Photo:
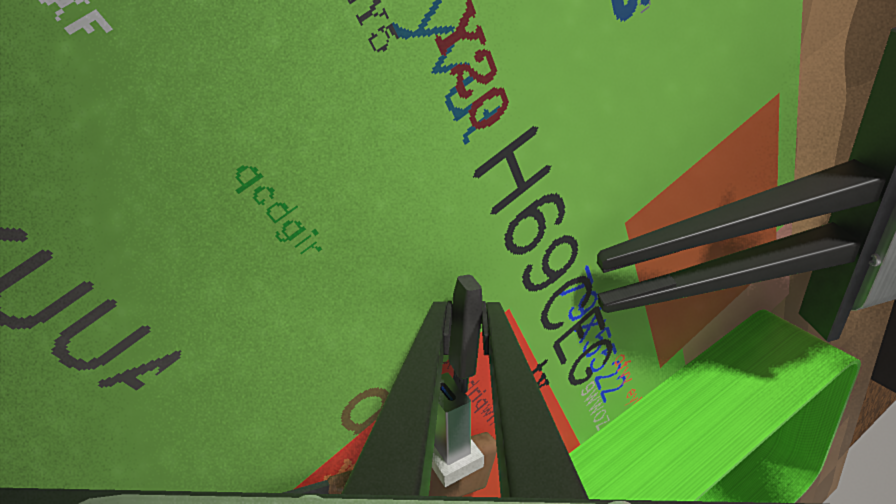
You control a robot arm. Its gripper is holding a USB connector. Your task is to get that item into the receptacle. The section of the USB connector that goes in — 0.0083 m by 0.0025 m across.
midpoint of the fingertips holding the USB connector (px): (466, 309)
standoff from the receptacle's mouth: 0 mm
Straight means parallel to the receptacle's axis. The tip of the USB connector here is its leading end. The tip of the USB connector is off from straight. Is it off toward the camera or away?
toward
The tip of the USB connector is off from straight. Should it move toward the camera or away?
away
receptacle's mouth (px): (446, 391)
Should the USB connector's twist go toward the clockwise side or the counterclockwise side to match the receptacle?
counterclockwise
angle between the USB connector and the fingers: 74 deg
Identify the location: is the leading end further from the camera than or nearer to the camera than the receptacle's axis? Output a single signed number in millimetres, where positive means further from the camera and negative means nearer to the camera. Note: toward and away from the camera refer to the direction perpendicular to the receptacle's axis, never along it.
2
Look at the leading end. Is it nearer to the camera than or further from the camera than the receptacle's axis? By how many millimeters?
further, 2 mm
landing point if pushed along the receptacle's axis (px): (460, 385)
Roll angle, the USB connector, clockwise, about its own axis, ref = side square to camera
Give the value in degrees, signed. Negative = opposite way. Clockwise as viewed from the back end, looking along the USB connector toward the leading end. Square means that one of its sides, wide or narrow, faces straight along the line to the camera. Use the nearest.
-27
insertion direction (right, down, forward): [0.01, 0.86, 0.50]
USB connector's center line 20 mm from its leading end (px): (464, 333)
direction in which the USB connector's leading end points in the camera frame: [-0.06, 0.88, 0.46]
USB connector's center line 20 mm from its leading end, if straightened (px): (459, 335)
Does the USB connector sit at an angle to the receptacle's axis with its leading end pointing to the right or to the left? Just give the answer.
left
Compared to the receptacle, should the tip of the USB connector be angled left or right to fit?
Right.
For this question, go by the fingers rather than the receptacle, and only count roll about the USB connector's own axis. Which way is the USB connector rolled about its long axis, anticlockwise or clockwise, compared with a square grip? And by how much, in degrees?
anticlockwise, 24 deg
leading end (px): (460, 384)
